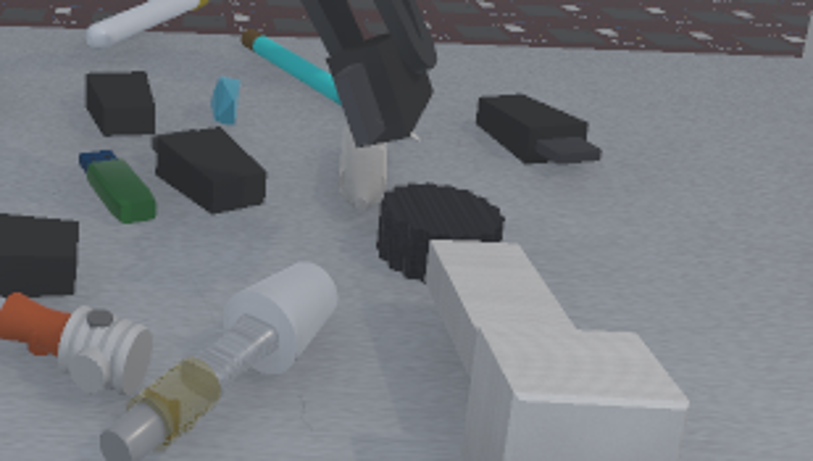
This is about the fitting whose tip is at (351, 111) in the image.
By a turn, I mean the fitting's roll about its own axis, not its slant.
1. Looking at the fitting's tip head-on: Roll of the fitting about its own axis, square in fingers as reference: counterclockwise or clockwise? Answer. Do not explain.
Clockwise
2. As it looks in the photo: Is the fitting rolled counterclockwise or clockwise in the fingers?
Clockwise
